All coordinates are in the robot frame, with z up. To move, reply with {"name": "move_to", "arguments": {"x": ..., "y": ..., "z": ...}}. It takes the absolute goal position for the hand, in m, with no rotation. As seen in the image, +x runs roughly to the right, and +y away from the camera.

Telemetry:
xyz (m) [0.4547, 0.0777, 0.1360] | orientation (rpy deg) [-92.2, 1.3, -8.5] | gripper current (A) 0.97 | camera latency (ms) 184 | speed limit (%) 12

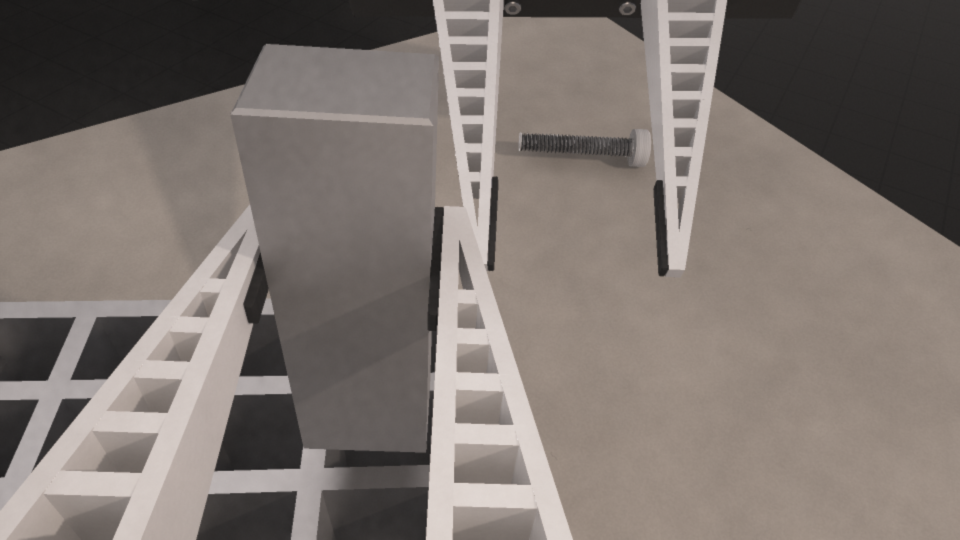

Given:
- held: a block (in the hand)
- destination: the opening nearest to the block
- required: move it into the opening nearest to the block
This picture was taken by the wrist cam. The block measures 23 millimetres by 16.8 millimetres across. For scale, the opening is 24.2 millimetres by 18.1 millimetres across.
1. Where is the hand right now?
[0.4547, 0.0777, 0.1360]
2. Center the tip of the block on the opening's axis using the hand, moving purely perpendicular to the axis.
{"name": "move_to", "arguments": {"x": 0.4571, "y": 0.0815, "z": 0.1360}}
